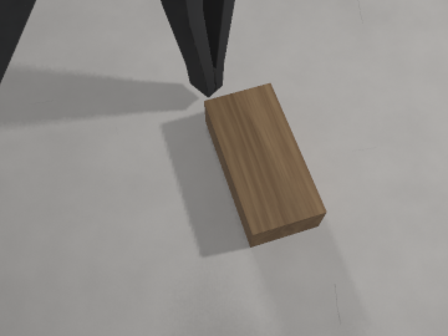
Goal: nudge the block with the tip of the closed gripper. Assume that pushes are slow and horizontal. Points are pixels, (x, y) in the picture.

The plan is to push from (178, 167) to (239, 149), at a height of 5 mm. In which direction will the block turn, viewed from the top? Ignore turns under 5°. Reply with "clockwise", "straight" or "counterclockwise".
clockwise
